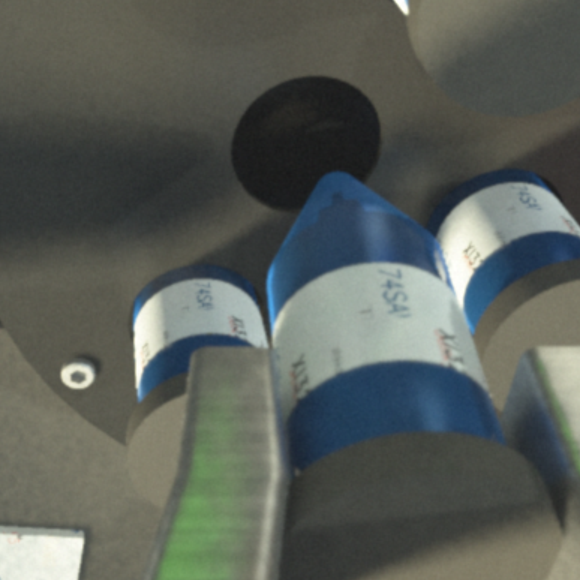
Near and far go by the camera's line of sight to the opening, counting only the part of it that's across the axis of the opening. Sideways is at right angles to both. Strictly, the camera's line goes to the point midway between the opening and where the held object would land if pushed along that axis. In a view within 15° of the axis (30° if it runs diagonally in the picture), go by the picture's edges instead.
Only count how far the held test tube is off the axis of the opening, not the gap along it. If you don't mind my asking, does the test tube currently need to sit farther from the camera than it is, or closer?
farther

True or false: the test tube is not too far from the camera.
True

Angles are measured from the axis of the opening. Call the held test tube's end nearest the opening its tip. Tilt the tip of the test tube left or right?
Left

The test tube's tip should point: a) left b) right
a

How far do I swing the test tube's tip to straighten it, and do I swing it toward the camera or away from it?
4°, away from the camera

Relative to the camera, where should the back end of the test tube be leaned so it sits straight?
Toward the camera

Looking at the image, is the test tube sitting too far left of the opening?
No
